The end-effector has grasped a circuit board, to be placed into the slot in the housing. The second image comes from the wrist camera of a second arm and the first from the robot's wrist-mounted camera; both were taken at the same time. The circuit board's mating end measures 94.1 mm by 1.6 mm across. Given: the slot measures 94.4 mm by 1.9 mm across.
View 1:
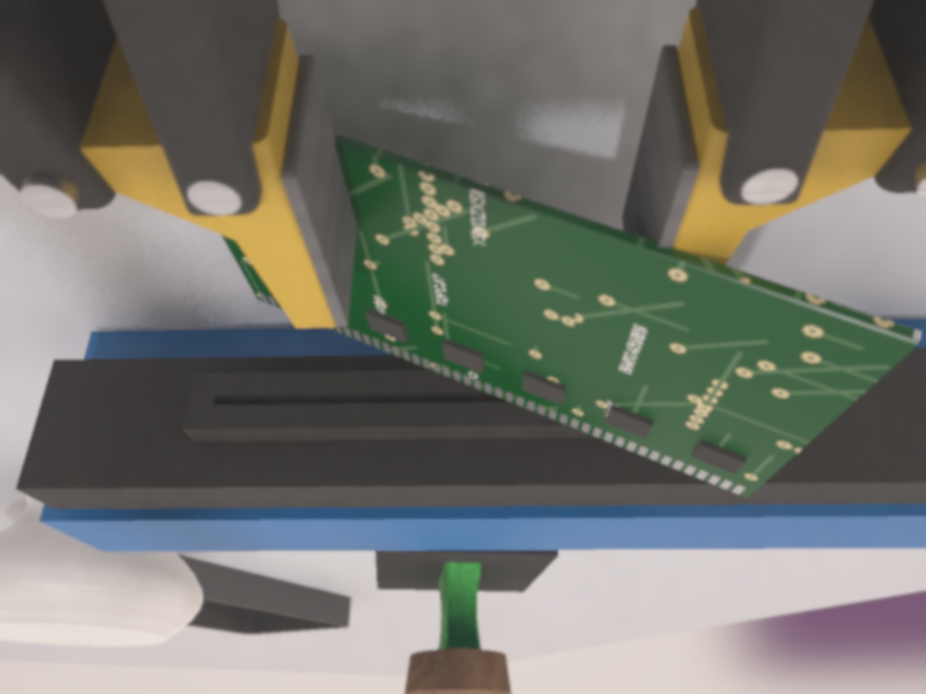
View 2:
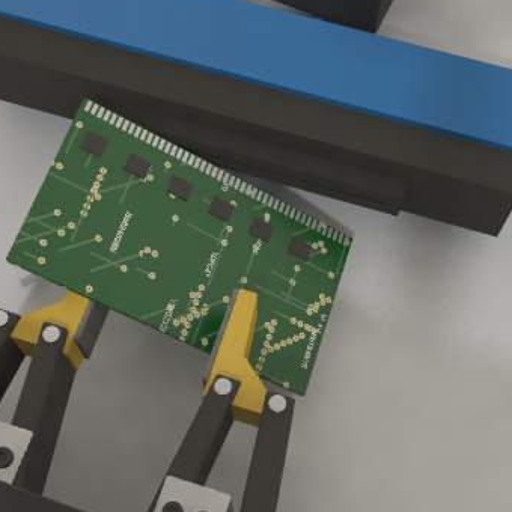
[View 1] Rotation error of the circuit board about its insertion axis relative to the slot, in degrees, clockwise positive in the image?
+24
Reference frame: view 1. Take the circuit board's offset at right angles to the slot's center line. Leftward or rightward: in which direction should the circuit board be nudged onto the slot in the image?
Leftward
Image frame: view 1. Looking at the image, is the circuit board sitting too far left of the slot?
No
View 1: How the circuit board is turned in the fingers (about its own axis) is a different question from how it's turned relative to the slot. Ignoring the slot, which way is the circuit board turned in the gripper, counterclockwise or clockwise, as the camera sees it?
It's turned clockwise in the gripper.
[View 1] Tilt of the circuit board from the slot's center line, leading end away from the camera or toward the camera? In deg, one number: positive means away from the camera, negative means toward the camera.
1
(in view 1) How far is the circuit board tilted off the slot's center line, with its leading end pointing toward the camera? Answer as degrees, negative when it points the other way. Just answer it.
-1
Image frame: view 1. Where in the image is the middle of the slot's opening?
(468, 397)
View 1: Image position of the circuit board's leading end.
(484, 387)
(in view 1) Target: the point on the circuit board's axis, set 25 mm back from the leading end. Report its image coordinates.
(482, 319)
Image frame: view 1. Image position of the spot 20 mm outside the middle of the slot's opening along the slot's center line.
(464, 346)
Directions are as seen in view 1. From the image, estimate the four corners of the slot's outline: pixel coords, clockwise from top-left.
(225, 395), (718, 389), (719, 399), (223, 405)
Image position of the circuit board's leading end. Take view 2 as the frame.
(224, 171)
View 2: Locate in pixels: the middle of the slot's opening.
(237, 162)
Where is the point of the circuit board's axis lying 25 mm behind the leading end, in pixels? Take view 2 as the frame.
(197, 240)
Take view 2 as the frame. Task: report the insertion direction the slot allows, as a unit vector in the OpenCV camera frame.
[0.30, -0.87, 0.39]
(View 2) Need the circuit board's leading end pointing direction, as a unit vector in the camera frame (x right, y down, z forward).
[0.30, -0.87, 0.40]
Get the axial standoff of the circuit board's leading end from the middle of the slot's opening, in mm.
4.3 mm
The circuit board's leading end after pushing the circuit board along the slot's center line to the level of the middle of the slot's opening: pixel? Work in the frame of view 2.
(228, 160)
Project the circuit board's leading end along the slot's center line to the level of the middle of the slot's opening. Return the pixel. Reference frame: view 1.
(485, 397)
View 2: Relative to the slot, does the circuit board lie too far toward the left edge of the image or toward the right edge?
It lies too far toward the left edge.
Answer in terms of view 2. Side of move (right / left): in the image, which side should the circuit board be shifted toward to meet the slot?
Right
